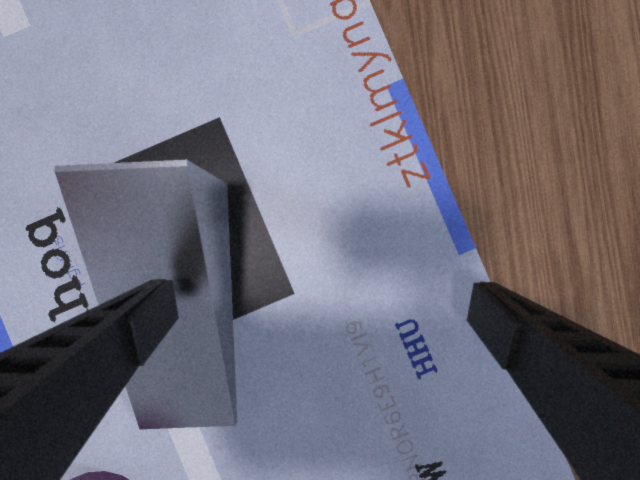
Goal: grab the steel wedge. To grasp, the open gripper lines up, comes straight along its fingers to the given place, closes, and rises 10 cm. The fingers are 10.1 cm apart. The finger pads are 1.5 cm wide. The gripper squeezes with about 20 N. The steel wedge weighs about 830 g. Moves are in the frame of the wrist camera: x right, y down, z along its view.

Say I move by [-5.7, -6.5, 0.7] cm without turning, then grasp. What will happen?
The fingers miss it, and close on air.

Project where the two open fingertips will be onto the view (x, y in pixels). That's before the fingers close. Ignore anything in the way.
[29, 119] and [303, 120]

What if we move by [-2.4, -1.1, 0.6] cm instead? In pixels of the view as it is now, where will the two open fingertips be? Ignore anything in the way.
[117, 266] and [395, 268]

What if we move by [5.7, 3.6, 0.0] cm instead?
[339, 403] and [634, 407]
